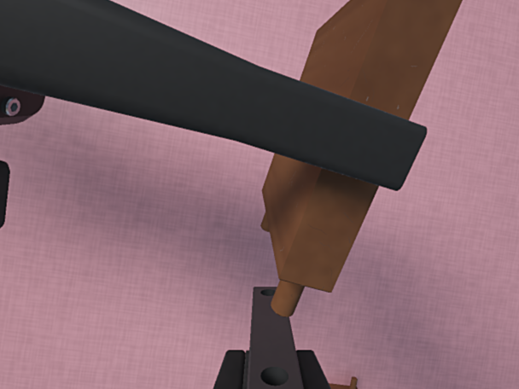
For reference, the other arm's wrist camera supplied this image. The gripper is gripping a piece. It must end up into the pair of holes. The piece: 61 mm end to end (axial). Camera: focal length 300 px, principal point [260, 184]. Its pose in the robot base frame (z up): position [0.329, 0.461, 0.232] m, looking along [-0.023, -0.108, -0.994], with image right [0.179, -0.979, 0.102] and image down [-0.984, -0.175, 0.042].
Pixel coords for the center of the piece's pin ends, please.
[272, 260]
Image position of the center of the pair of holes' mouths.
[270, 323]
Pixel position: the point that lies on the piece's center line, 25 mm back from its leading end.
[306, 170]
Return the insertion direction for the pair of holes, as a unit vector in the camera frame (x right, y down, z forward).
[0.00, 1.00, 0.05]
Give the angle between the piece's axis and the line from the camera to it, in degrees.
63.1
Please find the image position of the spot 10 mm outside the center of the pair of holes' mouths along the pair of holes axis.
[270, 283]
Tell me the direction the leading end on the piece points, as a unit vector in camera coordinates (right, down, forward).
[-0.31, 0.92, 0.25]
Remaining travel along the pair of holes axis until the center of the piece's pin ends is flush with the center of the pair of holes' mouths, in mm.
15 mm
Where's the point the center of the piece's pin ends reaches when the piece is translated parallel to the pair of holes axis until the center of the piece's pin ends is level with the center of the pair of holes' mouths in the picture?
[272, 316]
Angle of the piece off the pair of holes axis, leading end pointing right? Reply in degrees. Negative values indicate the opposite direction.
-18.7
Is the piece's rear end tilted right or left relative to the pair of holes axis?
Right
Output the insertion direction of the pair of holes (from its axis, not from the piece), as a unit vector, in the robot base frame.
[-0.98, -0.18, 0.00]
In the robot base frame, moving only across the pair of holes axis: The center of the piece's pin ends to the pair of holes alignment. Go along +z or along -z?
+z
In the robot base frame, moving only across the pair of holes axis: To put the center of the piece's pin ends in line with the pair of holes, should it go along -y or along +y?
+y
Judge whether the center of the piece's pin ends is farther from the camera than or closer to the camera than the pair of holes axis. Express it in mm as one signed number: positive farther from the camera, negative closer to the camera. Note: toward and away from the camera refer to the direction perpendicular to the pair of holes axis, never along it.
+4
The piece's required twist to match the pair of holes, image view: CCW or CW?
CW
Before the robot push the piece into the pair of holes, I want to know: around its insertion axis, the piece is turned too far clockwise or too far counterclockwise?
Too far counterclockwise
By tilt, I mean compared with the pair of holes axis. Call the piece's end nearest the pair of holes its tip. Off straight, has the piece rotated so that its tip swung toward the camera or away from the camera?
Away from the camera
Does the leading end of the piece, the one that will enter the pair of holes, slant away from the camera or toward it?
away
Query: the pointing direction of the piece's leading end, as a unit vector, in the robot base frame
[-0.96, 0.12, -0.24]
